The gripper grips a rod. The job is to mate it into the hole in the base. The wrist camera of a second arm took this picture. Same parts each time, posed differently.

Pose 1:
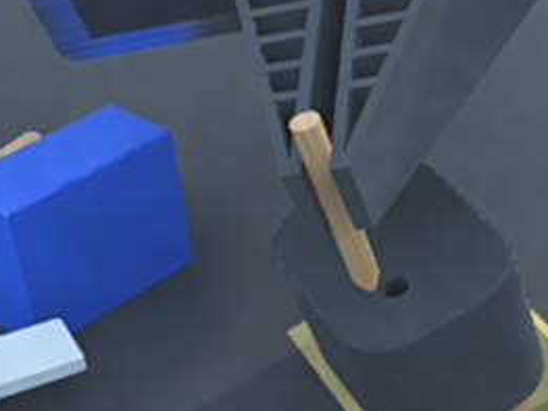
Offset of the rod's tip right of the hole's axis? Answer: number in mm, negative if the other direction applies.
-4.1
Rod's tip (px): (370, 287)
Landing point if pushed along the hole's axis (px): (387, 328)
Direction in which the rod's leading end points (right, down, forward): [0.24, 0.65, 0.72]
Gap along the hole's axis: 10.1 mm

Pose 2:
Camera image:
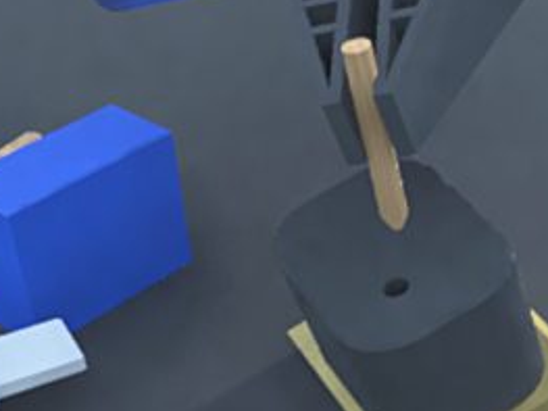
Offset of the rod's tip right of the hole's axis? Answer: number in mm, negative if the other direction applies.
4.2
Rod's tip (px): (397, 227)
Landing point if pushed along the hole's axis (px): (415, 274)
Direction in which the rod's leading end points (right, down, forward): [0.15, 0.72, 0.67]
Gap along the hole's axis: 11.6 mm

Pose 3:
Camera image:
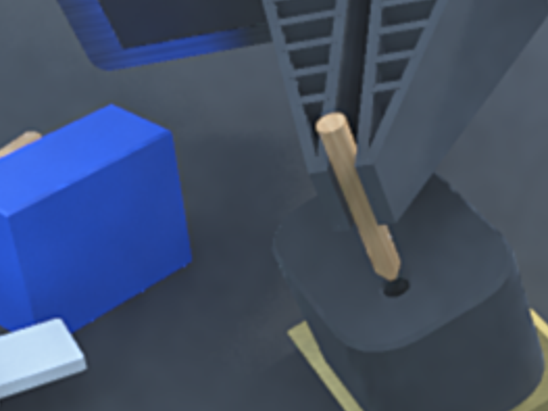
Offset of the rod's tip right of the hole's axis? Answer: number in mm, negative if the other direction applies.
0.0
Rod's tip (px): (391, 276)
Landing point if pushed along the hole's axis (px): (395, 286)
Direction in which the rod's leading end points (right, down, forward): [0.24, 0.63, 0.74]
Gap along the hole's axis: 2.4 mm

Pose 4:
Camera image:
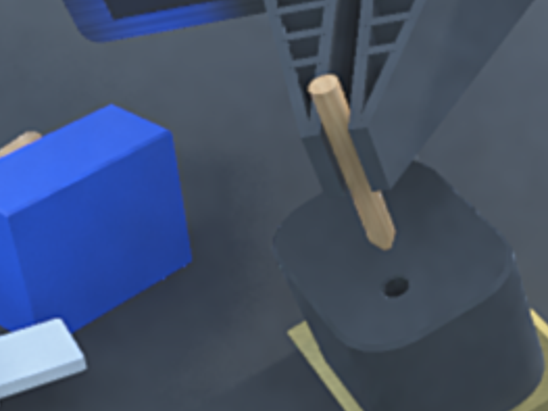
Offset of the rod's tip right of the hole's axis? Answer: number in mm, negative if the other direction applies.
1.1
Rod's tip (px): (386, 246)
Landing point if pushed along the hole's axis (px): (401, 284)
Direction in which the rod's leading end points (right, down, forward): [0.24, 0.63, 0.74]
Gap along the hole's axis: 9.6 mm

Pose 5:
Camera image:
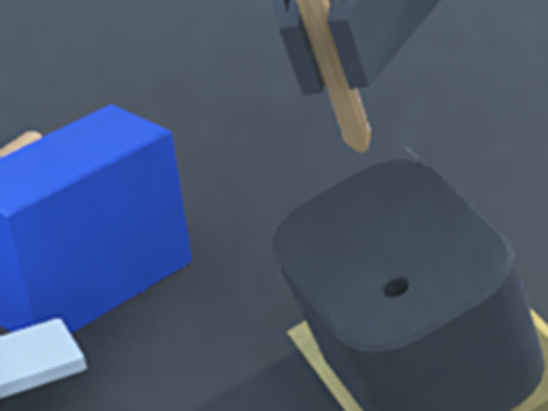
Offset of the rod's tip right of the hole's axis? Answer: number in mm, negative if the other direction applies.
3.3
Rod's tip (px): (362, 149)
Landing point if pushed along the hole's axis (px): (400, 250)
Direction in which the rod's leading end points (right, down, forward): [0.20, 0.62, 0.76]
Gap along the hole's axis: 24.0 mm

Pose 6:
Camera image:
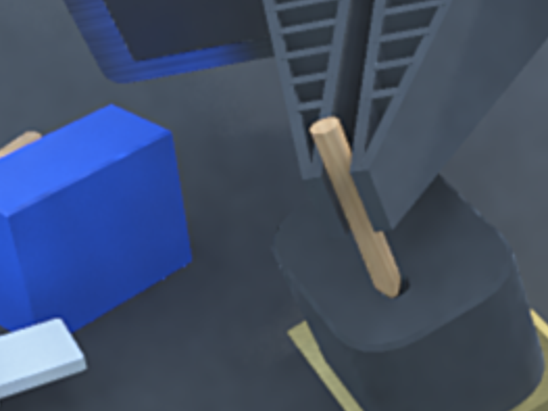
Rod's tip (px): (392, 294)
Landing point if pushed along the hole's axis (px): (396, 303)
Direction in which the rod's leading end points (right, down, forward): [0.28, 0.72, 0.63]
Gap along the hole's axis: 2.4 mm

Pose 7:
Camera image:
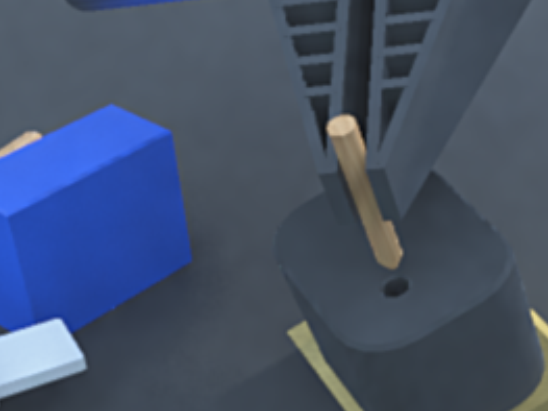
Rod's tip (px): (392, 265)
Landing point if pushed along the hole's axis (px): (393, 267)
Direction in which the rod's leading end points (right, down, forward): [0.20, 0.56, 0.81]
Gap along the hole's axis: 0.5 mm

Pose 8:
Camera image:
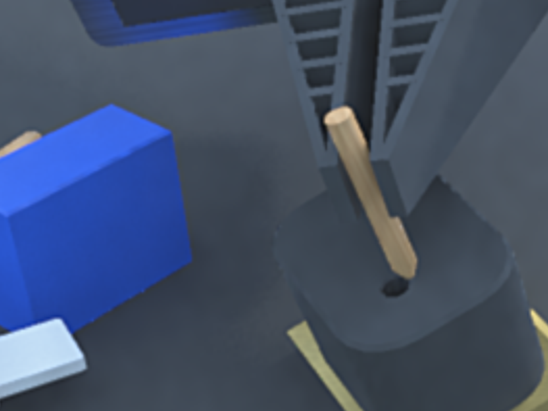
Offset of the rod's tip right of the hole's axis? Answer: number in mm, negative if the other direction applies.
3.1
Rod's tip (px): (409, 275)
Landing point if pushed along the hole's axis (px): (410, 276)
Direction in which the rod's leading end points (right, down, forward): [0.31, 0.68, 0.66]
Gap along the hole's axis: 0.3 mm
